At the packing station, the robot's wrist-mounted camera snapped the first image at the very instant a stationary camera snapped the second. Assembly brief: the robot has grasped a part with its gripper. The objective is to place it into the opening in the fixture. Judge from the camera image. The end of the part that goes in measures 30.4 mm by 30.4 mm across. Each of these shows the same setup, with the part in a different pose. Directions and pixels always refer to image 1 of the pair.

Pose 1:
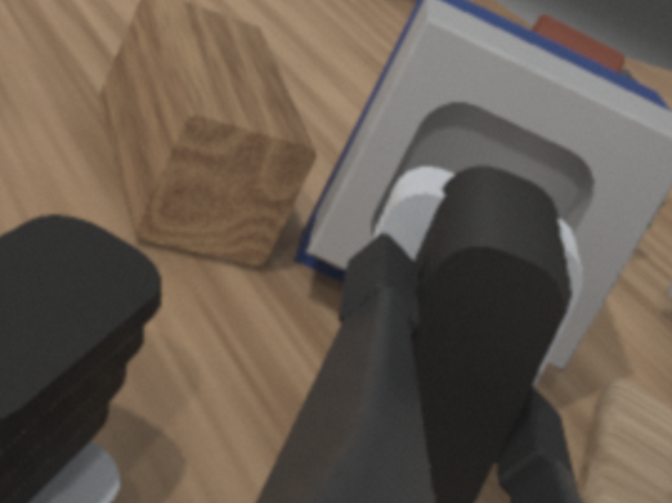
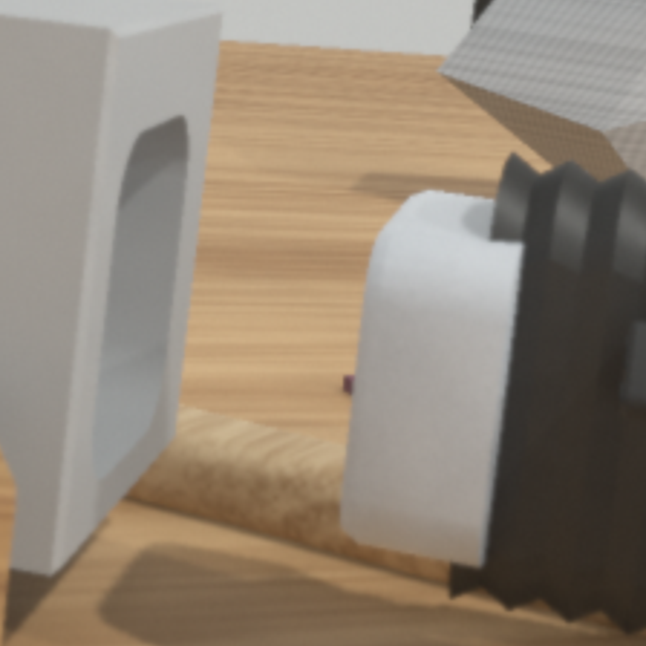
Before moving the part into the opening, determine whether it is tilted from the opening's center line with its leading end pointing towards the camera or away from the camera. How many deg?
2° away
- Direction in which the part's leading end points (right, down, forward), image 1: [0.09, -0.20, 0.97]
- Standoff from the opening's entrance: 24.8 mm

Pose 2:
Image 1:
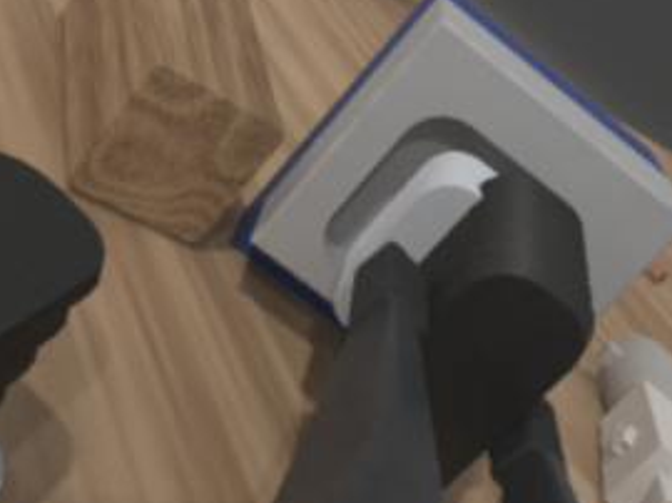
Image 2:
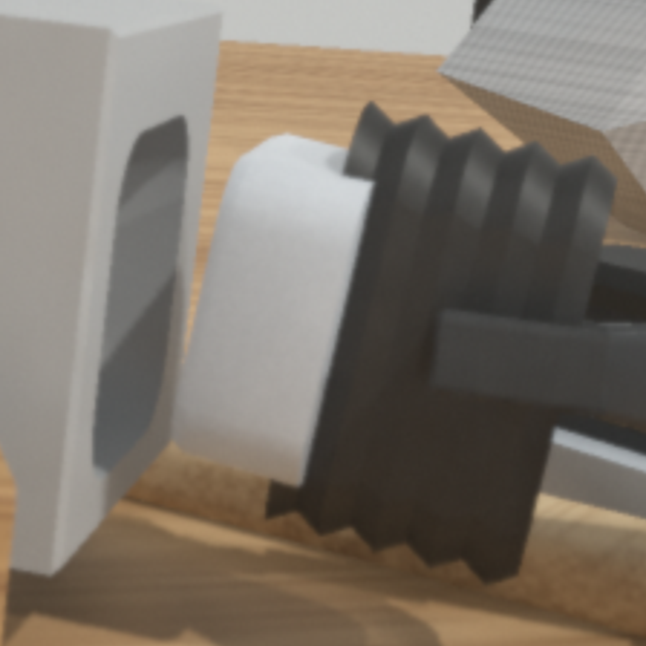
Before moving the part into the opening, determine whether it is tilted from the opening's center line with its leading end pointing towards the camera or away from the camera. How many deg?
4° towards
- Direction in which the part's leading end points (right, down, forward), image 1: [0.12, -0.30, 0.95]
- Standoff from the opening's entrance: 8.0 mm

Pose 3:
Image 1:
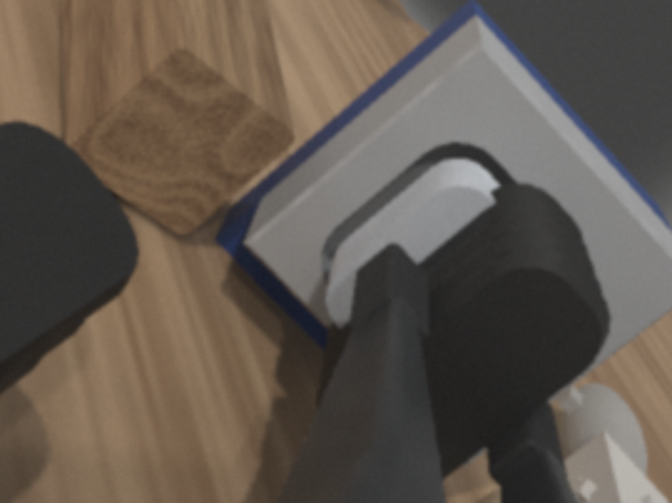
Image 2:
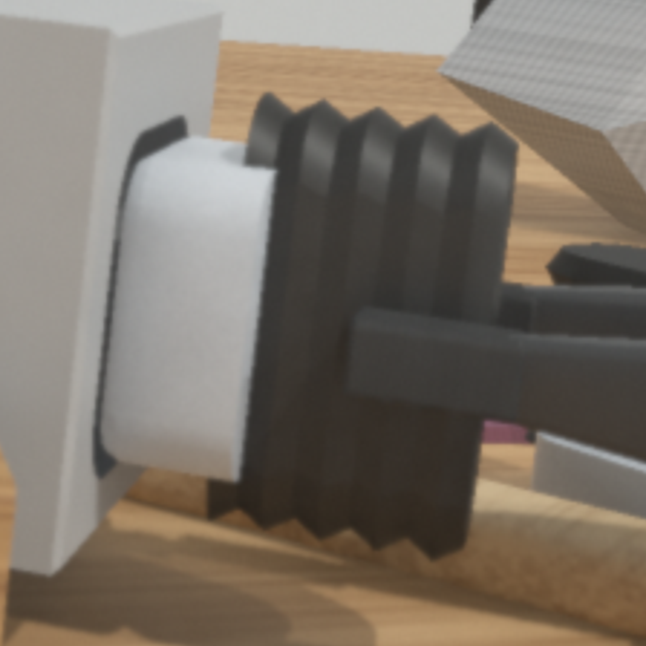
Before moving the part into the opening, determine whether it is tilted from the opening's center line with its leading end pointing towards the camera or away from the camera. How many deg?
0°
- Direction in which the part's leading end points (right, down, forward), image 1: [0.04, -0.21, 0.98]
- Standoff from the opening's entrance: 0.2 mm

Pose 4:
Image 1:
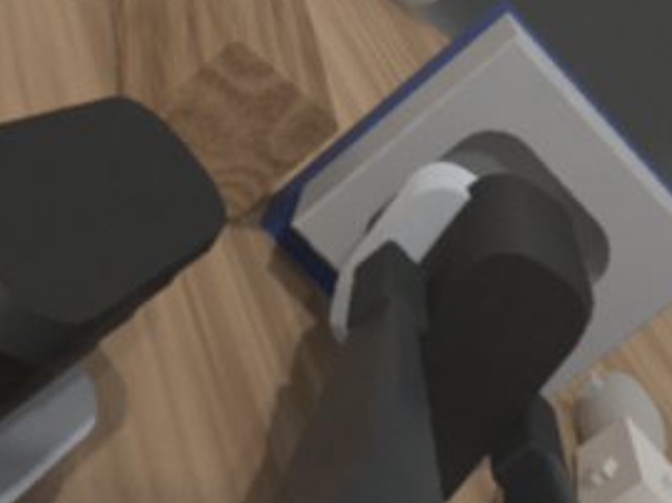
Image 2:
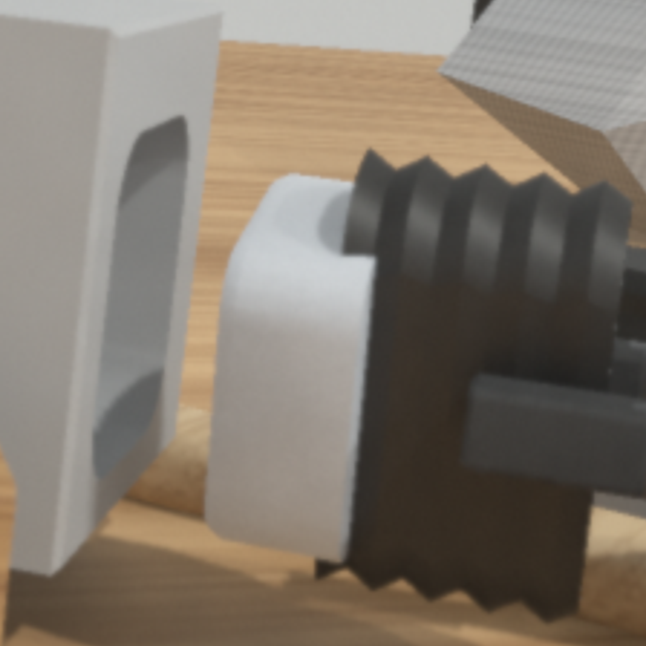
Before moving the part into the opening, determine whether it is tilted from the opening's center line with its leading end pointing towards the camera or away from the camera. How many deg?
1° away
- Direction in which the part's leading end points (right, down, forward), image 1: [0.06, -0.19, 0.98]
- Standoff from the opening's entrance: 11.6 mm

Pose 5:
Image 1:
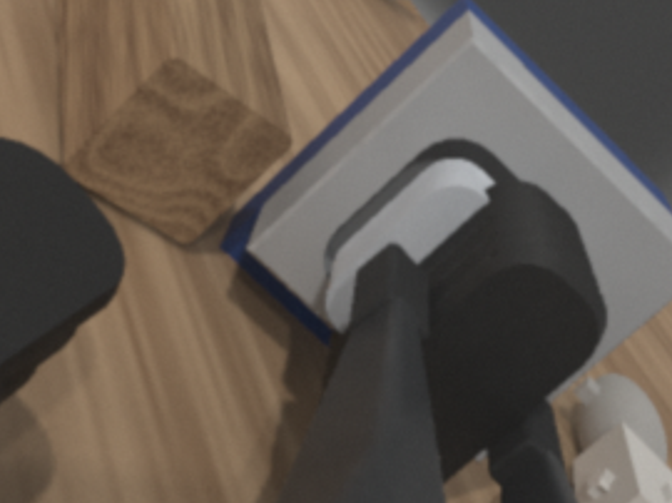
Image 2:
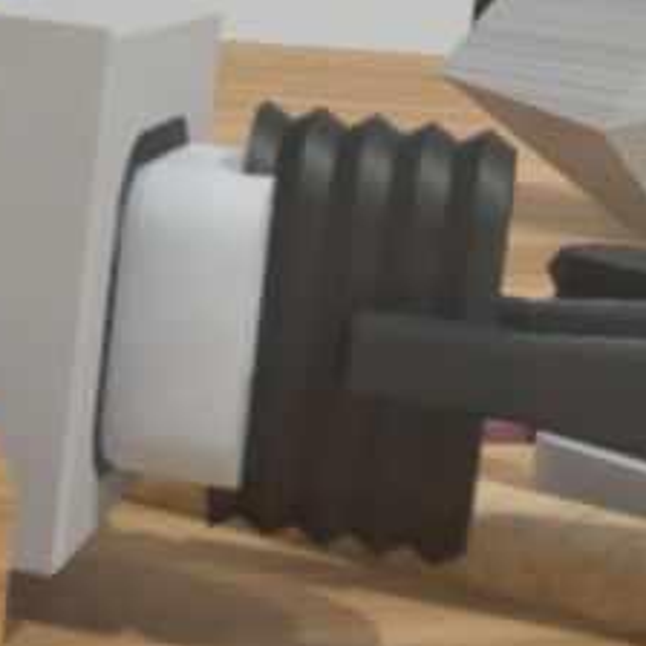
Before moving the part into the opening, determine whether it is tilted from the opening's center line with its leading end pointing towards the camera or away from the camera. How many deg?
0°
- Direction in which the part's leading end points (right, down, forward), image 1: [0.04, -0.21, 0.98]
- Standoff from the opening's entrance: 0.2 mm

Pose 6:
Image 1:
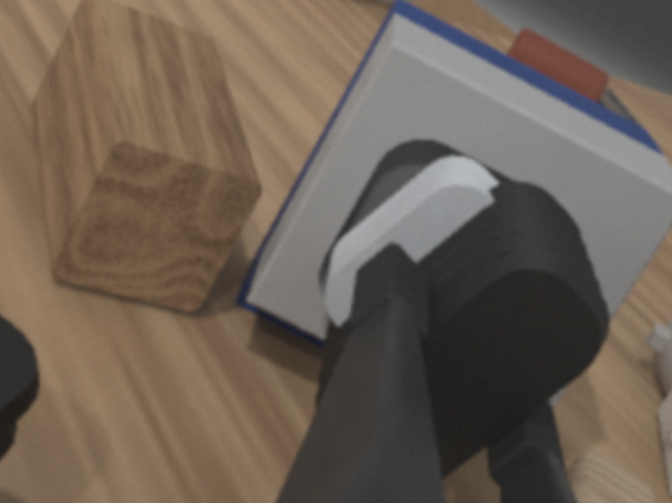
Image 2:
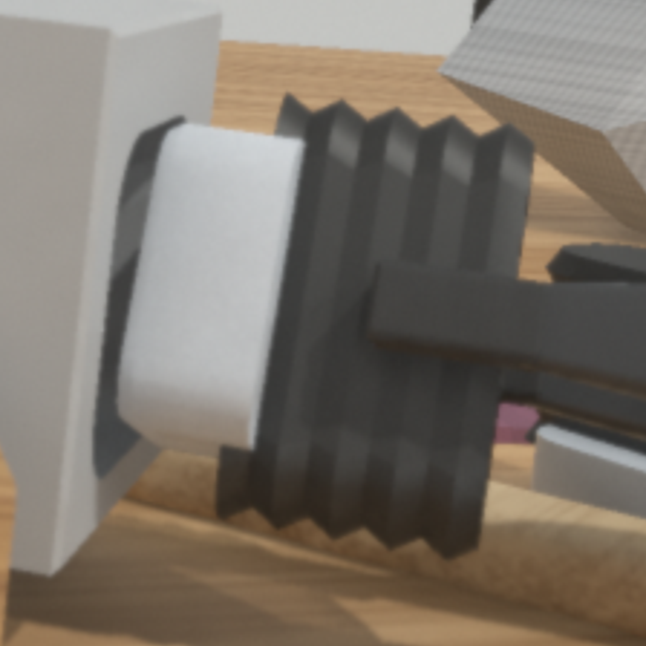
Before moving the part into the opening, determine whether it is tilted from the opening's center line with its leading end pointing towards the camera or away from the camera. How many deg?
1° towards
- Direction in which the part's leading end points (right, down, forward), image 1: [0.03, -0.23, 0.97]
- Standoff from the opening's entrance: 1.6 mm
